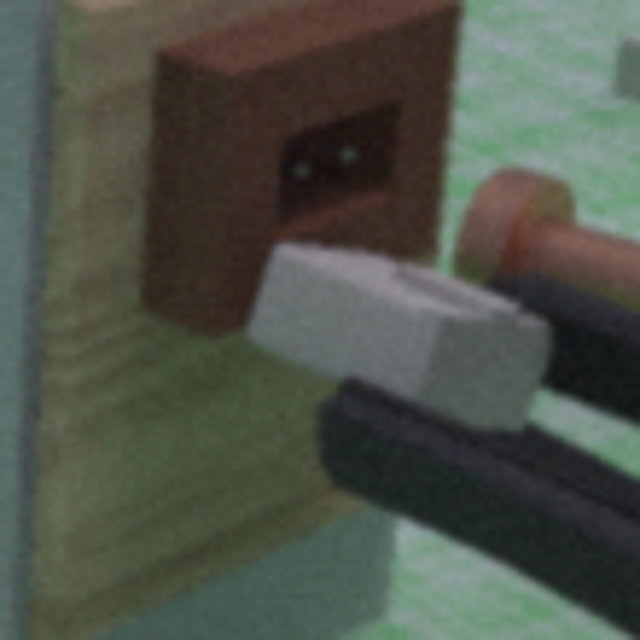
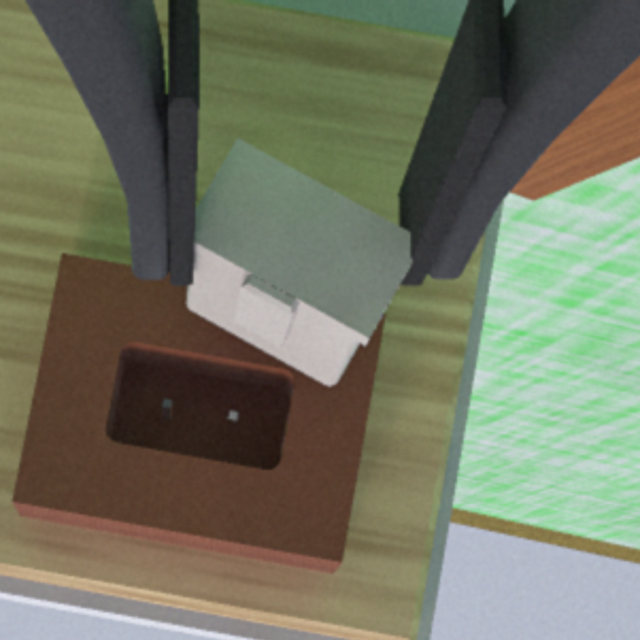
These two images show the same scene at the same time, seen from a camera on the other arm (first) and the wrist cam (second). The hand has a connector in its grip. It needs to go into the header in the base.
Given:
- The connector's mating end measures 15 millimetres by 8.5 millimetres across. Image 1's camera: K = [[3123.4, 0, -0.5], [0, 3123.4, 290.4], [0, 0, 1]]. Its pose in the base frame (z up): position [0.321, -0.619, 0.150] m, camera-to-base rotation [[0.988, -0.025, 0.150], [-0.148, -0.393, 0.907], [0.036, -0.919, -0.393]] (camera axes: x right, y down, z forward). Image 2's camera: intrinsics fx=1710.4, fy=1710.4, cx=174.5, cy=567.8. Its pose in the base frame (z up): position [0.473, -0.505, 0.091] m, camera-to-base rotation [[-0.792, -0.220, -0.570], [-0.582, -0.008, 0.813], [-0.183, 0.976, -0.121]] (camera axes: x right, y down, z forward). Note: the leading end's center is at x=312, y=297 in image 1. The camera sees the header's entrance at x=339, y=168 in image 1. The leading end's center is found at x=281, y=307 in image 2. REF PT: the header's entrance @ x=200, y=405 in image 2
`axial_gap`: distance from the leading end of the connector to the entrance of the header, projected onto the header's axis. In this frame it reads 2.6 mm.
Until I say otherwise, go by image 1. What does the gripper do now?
Tilt the connector's tail end 2.1° up in the image, pivoting on its leading end. Turn it 18.9° counterclockwise, as seen from its tail end. Shift the connector 11 mm up in the image and 1 mm farther from the camera. Then push it straight in.

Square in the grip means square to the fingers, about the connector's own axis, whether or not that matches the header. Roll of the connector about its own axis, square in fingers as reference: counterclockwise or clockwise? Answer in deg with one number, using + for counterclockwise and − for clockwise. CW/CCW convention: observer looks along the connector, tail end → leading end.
-29.4

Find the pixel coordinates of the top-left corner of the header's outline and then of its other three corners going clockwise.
x=282, y=137, x=402, y=96, x=393, y=197, x=274, y=242

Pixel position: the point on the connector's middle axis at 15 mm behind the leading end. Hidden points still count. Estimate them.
x=453, y=360

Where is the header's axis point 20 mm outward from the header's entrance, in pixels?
x=534, y=238

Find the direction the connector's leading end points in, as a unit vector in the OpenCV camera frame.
[-0.69, -0.33, 0.65]

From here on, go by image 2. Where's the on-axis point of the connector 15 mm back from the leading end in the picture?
x=298, y=250

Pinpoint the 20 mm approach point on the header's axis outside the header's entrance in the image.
x=203, y=348

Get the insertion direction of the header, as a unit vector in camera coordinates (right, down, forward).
[0.00, 0.12, 0.99]

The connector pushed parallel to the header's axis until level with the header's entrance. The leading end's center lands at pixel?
x=279, y=315

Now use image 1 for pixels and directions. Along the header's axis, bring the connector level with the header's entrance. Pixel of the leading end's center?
x=289, y=287
